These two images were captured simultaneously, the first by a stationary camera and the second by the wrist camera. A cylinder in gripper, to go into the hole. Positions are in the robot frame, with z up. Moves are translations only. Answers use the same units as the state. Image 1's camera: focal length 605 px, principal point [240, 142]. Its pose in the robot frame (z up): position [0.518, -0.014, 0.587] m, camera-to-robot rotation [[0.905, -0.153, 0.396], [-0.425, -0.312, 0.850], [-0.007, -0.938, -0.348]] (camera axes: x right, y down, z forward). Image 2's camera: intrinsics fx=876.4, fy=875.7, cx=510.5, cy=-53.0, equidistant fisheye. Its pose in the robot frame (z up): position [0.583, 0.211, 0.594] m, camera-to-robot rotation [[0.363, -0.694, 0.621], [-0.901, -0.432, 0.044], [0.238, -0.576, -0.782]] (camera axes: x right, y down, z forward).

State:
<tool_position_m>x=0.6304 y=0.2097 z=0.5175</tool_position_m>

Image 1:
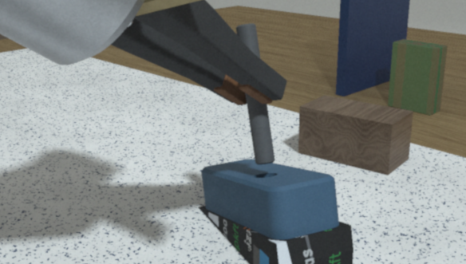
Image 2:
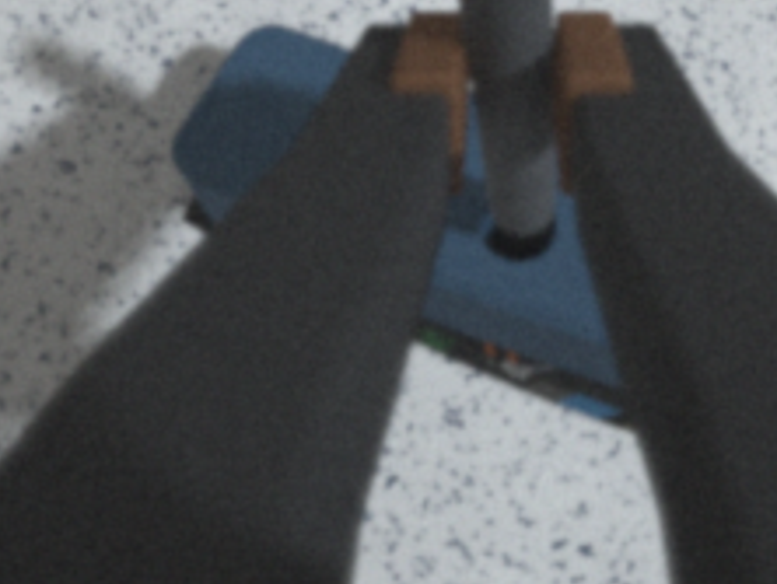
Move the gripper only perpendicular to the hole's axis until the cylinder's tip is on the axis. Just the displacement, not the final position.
x=-0.0005 y=0.0003 z=-0.0001
